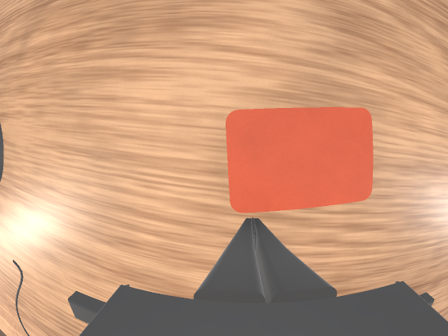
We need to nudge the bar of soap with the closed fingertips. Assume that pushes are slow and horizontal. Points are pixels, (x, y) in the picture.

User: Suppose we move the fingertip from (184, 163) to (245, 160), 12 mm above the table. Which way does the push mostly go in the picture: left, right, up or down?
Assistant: right

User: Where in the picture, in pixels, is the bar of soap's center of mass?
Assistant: (301, 157)

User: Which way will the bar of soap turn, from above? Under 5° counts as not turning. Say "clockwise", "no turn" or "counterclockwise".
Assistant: no turn
